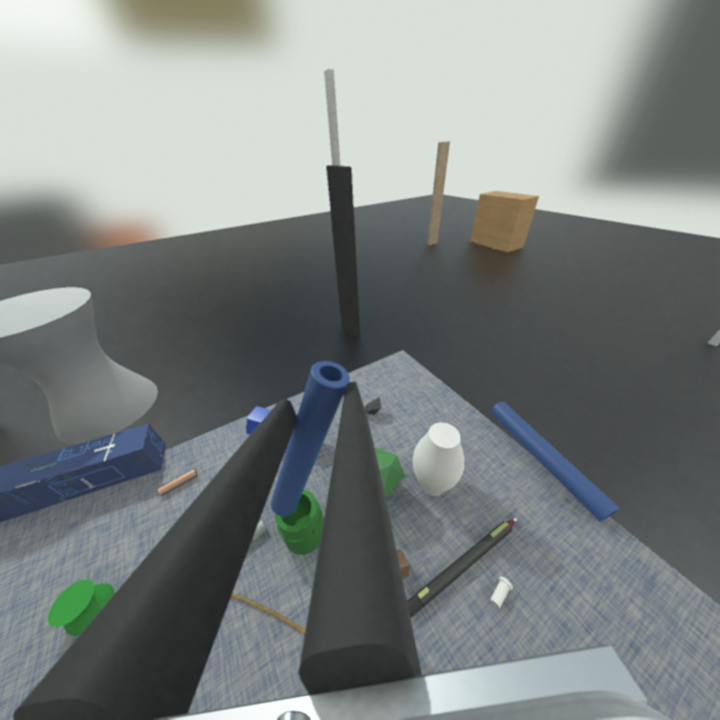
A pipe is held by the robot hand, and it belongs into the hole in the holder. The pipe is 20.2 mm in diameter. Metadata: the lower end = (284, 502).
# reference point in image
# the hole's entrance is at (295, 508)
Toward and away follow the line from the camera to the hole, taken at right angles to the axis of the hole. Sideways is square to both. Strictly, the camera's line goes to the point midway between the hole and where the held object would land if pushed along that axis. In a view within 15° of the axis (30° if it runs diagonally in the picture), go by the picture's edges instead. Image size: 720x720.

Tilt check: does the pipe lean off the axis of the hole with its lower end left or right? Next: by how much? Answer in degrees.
20 degrees left

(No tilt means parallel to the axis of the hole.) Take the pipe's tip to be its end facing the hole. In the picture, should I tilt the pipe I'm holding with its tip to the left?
No

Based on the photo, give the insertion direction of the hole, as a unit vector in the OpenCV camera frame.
[0.04, 0.78, 0.63]

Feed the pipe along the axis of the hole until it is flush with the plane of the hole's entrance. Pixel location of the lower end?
(287, 510)

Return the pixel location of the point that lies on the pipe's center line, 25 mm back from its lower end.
(290, 485)

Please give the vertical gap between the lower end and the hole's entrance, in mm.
13.3
